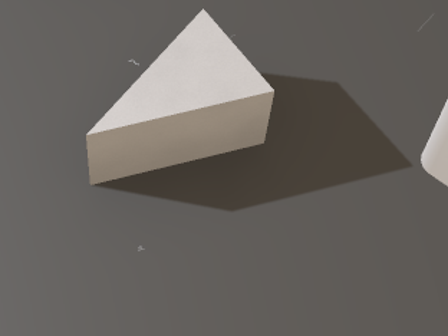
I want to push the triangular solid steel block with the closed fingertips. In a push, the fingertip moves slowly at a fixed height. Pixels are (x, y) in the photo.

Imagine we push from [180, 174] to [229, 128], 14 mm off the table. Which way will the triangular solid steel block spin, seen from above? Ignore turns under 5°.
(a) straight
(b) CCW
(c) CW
b
